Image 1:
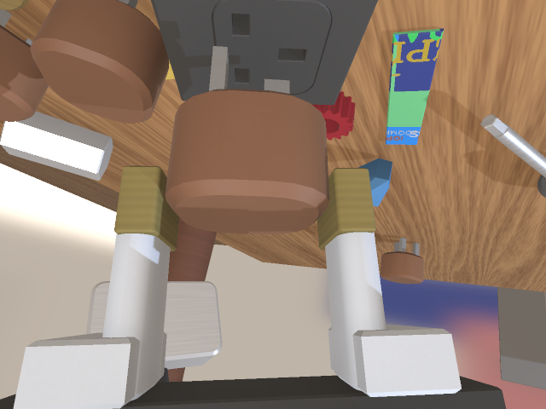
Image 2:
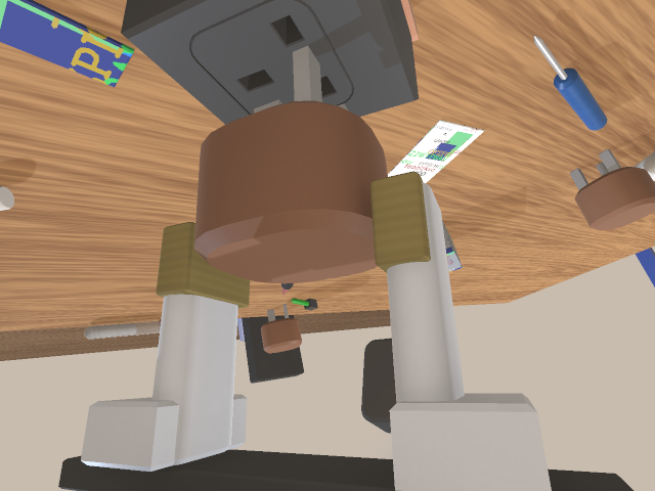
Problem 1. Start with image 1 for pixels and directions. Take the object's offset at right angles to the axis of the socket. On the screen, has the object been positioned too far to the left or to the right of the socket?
It has been positioned too far to the left.
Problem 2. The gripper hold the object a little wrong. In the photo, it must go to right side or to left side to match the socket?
Right side
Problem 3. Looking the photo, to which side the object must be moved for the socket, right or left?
Right
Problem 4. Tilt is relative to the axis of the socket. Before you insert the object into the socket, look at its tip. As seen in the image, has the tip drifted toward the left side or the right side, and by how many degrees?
The right side, 2 degrees
